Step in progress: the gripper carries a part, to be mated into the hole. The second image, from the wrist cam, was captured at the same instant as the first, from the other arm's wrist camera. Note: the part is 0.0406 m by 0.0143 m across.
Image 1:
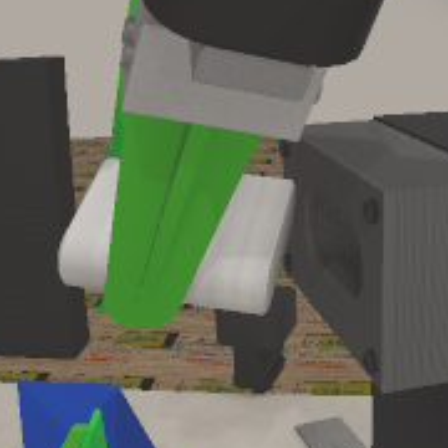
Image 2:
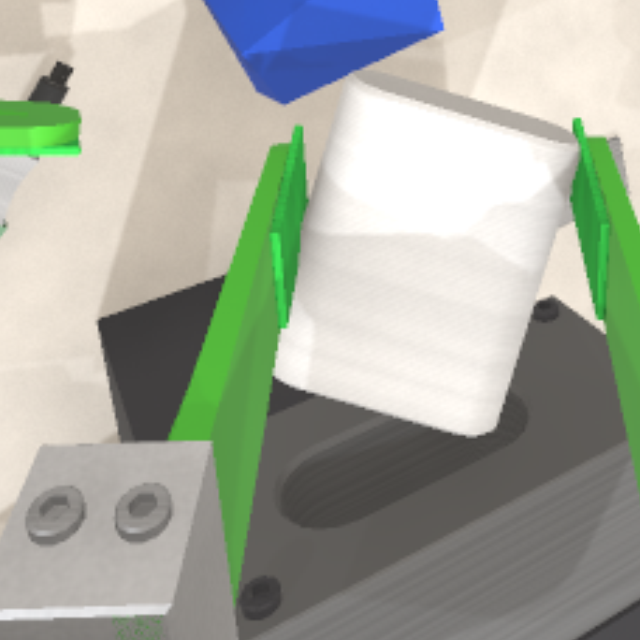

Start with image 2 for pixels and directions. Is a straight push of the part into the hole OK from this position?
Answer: No. Tilt the part's rear end 25° left, pivoting on its leading end. Twist it 27° counterclockwise, as seen from its rear end. Move the part 3 mm right and 4 mm to the far side. Then push it straight in.
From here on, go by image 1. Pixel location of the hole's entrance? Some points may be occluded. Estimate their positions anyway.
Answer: (330, 243)
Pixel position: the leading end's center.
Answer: (281, 244)
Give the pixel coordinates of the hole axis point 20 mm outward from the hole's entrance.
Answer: (252, 251)
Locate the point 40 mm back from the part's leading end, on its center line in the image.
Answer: (123, 223)
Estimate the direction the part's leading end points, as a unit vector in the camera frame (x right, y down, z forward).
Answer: [0.99, 0.13, -0.08]
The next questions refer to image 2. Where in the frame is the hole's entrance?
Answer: (408, 445)
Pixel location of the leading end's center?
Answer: (379, 390)
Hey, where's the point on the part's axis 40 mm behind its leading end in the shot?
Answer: (448, 163)
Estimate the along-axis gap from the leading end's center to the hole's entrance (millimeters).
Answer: 14 mm
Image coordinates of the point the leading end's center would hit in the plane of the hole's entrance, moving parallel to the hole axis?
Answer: (390, 464)
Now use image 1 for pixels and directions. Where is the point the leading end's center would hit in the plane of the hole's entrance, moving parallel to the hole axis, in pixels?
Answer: (335, 239)
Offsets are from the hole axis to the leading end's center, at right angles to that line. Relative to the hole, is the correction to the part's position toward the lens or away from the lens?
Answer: Away from the lens
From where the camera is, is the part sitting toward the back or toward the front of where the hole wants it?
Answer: front
